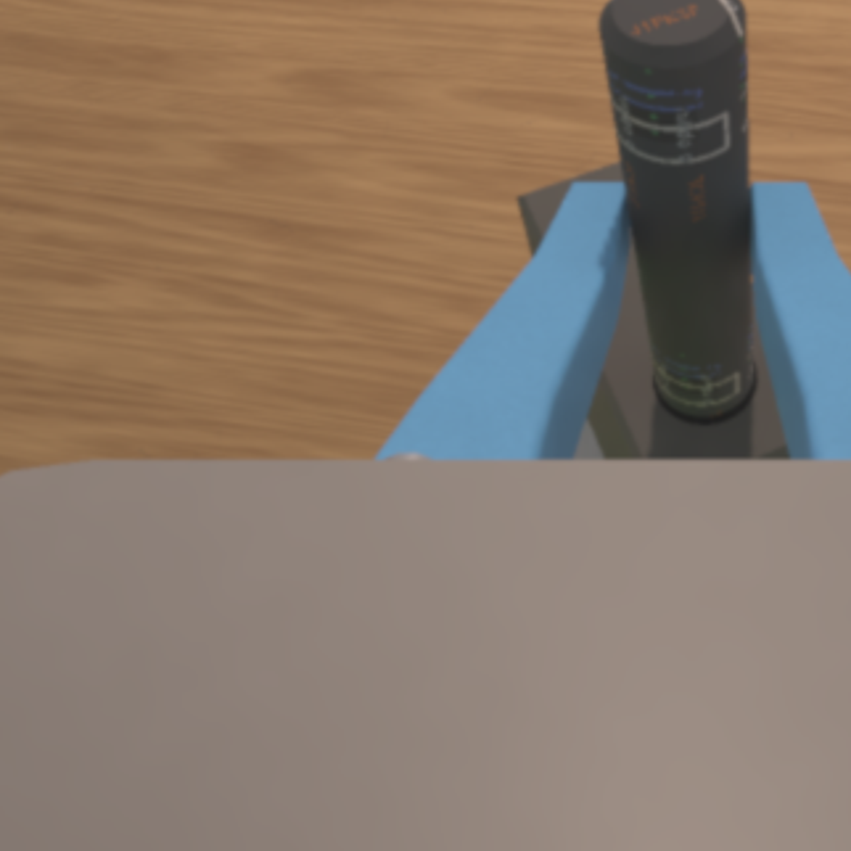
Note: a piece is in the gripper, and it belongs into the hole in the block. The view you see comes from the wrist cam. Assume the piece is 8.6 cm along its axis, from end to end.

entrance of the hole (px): (705, 377)
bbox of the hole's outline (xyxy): [652, 333, 757, 425]
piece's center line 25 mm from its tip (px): (697, 299)
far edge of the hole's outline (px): (703, 333)
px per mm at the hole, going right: 5.3
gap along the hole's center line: 2.0 mm
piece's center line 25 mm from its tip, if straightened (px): (701, 300)
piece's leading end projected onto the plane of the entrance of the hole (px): (705, 383)
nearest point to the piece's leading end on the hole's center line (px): (704, 371)

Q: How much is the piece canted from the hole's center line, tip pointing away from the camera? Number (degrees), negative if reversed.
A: -1

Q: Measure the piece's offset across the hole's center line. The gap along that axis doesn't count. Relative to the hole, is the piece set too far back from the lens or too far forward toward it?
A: Too far forward toward the lens, 1.2 mm.

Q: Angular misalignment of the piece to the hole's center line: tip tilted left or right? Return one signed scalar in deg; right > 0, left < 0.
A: +1
